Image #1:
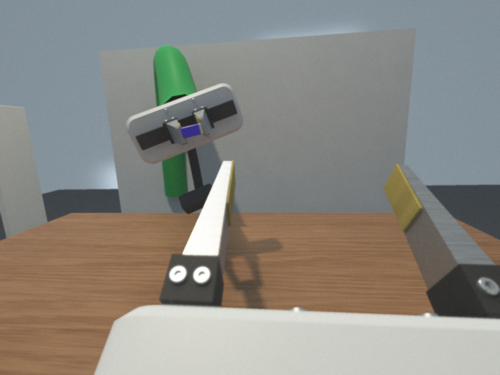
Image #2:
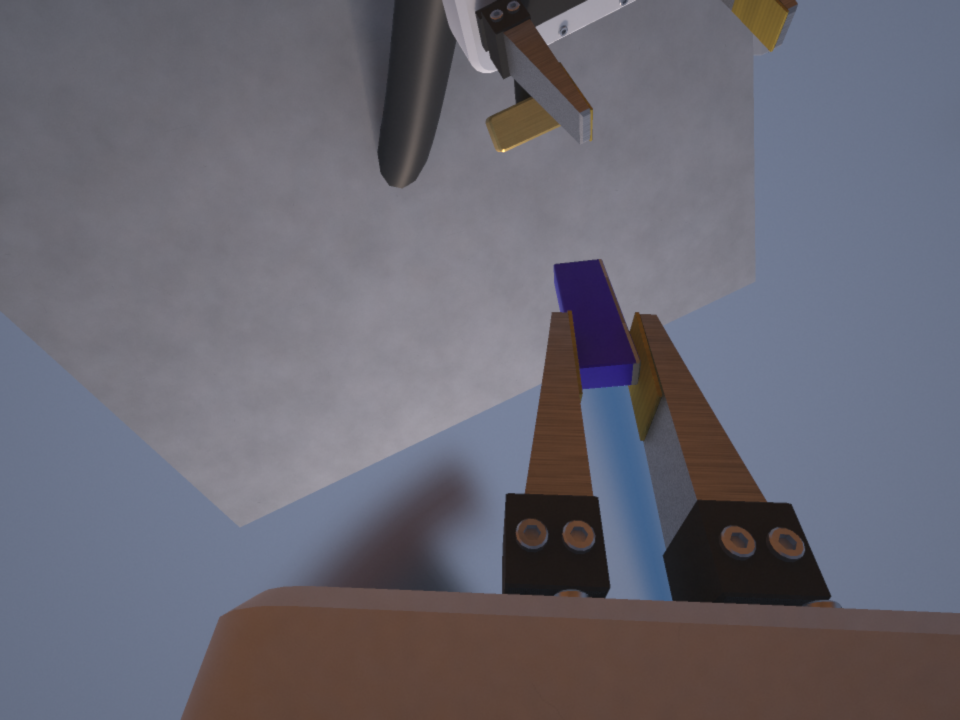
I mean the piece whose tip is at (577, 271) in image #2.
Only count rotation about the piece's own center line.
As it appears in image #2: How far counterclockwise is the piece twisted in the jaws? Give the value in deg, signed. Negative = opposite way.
7
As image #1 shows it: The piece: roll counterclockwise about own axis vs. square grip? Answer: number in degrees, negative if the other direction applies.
-7
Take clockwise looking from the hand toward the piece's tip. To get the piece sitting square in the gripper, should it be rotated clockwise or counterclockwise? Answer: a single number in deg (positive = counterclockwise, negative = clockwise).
-7
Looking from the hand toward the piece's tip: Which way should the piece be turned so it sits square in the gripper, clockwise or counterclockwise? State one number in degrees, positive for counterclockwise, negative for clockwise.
-7
